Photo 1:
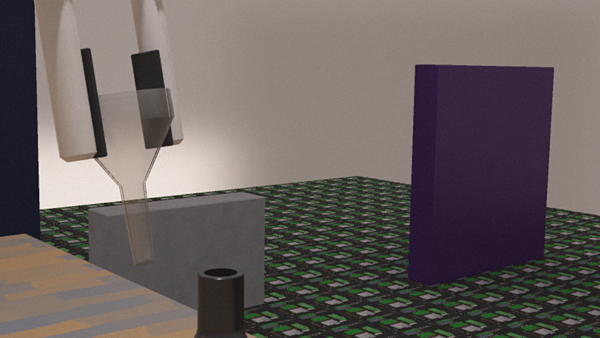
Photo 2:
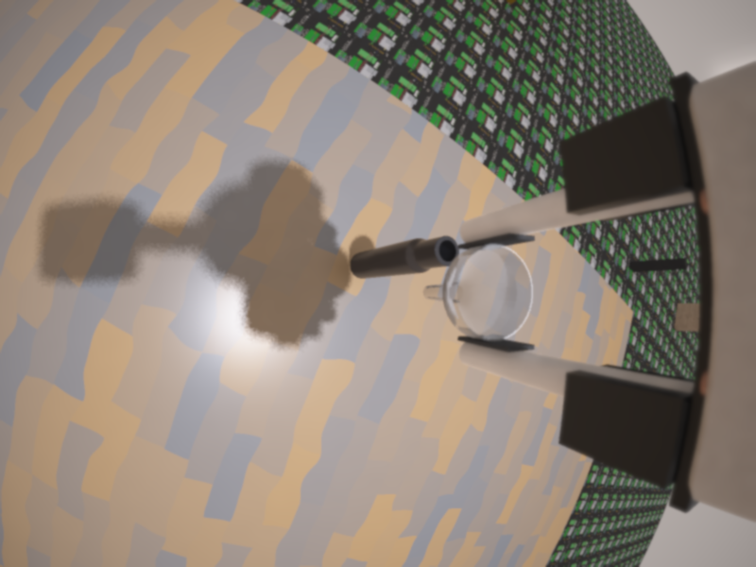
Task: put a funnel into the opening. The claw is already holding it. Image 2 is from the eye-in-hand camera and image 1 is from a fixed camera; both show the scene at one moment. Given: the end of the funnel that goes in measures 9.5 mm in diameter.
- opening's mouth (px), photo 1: (220, 272)
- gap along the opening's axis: 6.7 mm
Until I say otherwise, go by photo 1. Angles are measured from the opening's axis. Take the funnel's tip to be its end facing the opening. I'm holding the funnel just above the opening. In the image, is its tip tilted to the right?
Yes
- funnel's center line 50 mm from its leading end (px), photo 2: (480, 292)
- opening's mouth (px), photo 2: (447, 250)
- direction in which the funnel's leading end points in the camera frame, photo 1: [0.14, 0.99, 0.06]
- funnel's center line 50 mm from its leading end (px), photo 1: (123, 127)
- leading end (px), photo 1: (144, 263)
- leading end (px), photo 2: (429, 292)
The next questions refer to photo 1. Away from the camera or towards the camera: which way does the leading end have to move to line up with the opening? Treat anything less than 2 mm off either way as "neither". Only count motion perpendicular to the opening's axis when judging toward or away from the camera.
away
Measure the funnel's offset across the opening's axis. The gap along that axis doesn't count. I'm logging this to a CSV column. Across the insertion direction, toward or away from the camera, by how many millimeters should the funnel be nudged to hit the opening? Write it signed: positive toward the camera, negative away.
-10.3
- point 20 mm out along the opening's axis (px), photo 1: (221, 221)
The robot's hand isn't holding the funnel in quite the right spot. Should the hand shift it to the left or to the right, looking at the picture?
It should shift it to the right.
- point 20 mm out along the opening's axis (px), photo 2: (470, 247)
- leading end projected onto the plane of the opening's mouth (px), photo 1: (144, 281)
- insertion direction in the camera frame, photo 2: [-0.46, 0.03, 0.89]
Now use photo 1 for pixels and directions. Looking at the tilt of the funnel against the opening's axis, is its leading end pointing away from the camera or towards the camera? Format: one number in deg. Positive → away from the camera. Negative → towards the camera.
-4.9
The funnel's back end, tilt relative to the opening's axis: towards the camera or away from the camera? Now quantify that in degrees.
away, 4.9 deg
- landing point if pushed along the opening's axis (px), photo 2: (422, 292)
